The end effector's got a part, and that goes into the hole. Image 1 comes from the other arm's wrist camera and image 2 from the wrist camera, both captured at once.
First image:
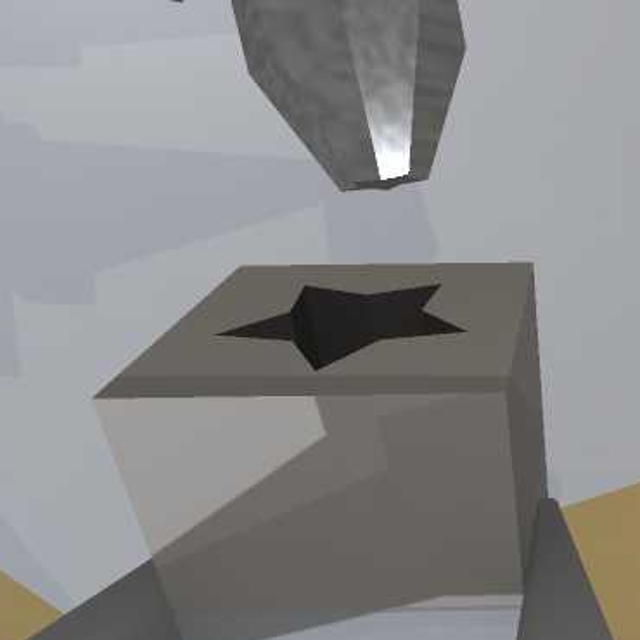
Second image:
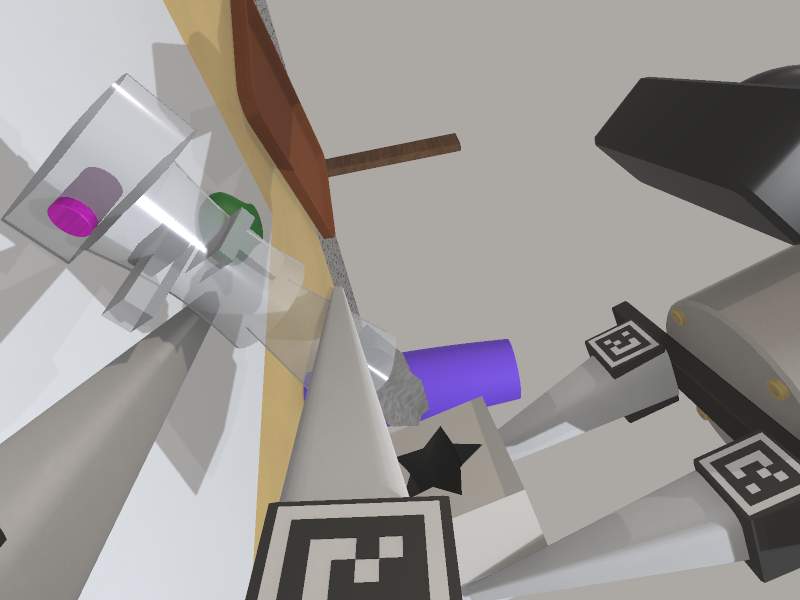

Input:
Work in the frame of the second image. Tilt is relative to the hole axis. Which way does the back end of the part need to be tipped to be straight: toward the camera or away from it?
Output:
The back end needs to be tipped away from the camera.
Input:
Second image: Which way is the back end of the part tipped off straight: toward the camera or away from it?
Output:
The back end is tipped toward the camera.
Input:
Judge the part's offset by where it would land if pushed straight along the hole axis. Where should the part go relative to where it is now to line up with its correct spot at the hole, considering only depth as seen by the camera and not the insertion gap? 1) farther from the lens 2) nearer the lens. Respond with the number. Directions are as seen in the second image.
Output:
2
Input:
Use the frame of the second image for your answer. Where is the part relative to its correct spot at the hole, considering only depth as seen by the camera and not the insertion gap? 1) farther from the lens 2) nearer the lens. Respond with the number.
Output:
1
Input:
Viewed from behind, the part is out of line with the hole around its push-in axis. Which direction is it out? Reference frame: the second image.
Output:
Clockwise
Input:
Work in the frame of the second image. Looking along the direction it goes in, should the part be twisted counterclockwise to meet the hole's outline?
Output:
Yes.
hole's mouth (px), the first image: [350, 318]
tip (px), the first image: [383, 183]
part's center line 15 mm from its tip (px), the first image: [345, 4]
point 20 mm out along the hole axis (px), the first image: [309, 101]
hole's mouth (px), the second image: [435, 463]
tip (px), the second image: [416, 412]
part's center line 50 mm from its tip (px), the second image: [263, 300]
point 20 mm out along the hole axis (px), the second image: [407, 407]
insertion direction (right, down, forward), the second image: [0.37, 0.81, 0.45]
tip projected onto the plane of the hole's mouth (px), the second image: [433, 447]
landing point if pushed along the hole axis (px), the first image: [404, 320]
